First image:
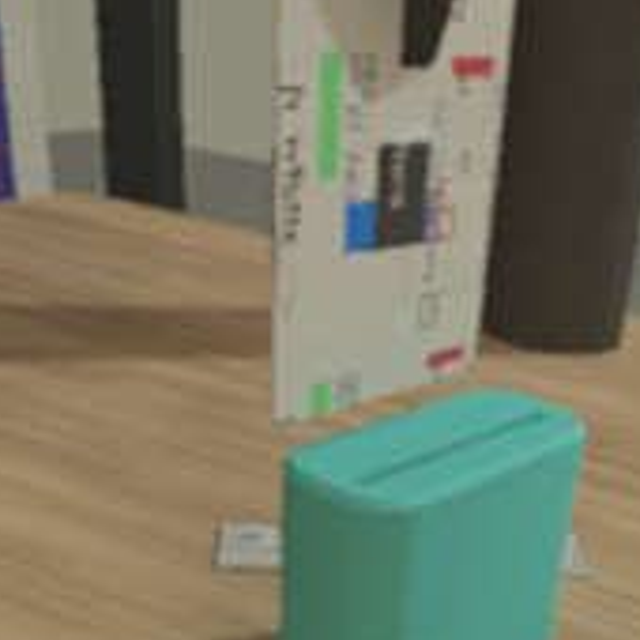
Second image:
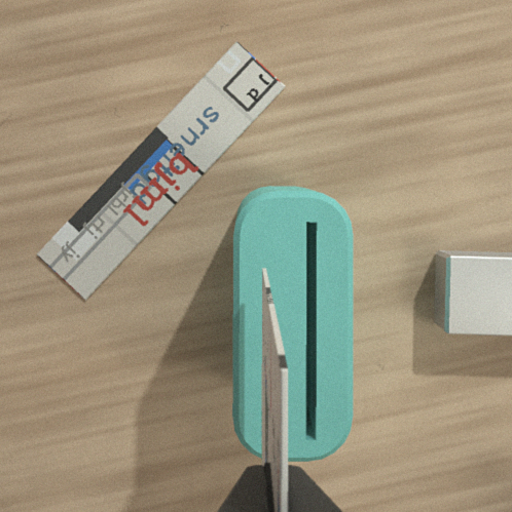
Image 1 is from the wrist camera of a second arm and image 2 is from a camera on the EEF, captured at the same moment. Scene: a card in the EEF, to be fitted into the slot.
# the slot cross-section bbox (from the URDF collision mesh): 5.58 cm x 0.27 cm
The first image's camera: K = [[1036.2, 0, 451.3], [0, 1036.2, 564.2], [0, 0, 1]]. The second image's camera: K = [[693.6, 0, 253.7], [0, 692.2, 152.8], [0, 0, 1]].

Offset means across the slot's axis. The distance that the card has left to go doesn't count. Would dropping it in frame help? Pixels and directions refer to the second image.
No

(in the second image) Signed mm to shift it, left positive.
-12.5 mm

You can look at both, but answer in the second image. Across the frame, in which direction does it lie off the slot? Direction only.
left
